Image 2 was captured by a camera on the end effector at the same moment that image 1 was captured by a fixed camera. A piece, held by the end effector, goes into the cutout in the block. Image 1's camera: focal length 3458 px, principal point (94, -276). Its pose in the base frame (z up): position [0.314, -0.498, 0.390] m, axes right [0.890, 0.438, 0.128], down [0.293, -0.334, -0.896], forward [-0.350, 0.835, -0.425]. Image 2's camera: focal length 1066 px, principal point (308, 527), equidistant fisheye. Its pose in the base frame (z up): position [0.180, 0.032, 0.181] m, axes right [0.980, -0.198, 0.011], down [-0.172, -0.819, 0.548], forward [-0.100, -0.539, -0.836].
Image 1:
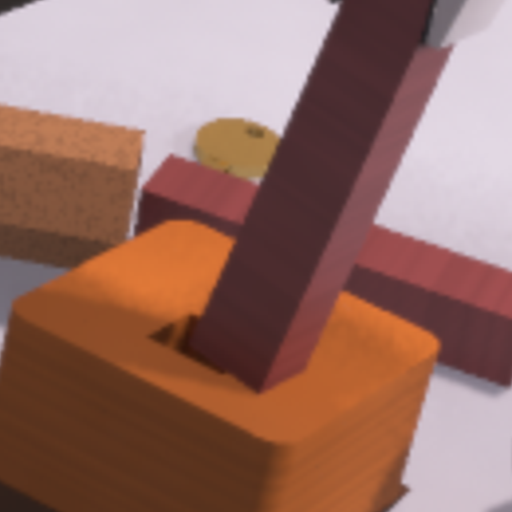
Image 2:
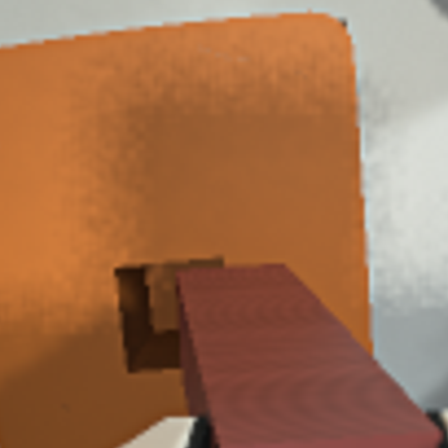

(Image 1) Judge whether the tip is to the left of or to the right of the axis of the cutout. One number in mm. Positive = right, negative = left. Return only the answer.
7.4

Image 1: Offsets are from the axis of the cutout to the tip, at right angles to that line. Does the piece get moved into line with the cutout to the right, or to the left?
left

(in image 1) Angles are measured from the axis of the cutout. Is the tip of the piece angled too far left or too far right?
Too far left

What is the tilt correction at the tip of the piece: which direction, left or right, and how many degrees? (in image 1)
Right, 8°

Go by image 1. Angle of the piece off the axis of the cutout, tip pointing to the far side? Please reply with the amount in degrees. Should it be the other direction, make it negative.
4

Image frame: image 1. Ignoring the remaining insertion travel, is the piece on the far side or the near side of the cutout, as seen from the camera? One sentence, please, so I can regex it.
It is on the near side.

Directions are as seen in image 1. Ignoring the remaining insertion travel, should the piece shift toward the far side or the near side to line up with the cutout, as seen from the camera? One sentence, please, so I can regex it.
It should shift toward the far side.

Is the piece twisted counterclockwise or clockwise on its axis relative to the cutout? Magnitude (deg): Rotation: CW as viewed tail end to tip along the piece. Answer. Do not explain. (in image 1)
3 deg clockwise

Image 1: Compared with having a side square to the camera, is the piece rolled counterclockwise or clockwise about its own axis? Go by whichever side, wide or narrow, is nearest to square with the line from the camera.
Clockwise
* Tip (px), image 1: (246, 357)
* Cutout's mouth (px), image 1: (206, 343)
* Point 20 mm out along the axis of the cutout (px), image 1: (233, 241)
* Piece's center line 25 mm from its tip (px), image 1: (300, 240)
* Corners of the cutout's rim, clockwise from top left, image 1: (146, 337), (191, 311), (266, 348), (222, 375)
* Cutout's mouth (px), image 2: (174, 315)
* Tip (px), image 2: (232, 320)
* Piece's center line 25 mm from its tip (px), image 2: (251, 360)
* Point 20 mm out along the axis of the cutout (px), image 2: (155, 348)
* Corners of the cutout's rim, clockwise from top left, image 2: (114, 267), (223, 257), (234, 364), (127, 373)
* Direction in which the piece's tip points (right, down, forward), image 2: [-0.16, -0.38, 0.91]
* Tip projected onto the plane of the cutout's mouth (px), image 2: (233, 317)
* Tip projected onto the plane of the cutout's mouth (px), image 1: (244, 365)
